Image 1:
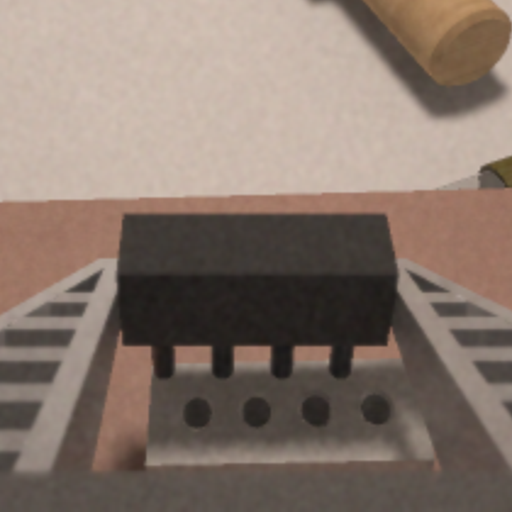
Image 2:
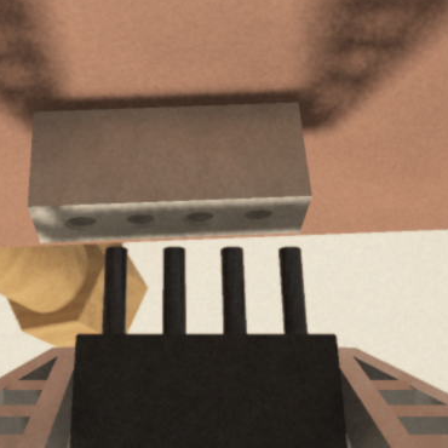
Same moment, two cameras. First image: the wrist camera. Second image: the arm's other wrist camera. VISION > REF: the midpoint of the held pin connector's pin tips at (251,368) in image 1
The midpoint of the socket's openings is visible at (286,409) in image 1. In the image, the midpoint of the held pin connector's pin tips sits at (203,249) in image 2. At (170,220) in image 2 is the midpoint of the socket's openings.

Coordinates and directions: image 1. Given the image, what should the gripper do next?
Swing the held pin connector's tail end 2° left and 4° closer to the camera, pivoting on its leading end. Shift the held pin connector 4.6 mm right and 4.1 mm closer to the camera. Then guide it straight in.
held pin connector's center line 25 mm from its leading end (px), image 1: (256,247)
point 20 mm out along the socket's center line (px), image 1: (287,329)
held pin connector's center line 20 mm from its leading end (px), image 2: (206,407)
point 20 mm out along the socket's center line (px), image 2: (176,376)
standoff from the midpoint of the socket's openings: 2.7 mm
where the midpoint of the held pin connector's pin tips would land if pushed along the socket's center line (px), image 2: (201,230)
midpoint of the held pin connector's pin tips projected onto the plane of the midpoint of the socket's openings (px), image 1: (252,378)
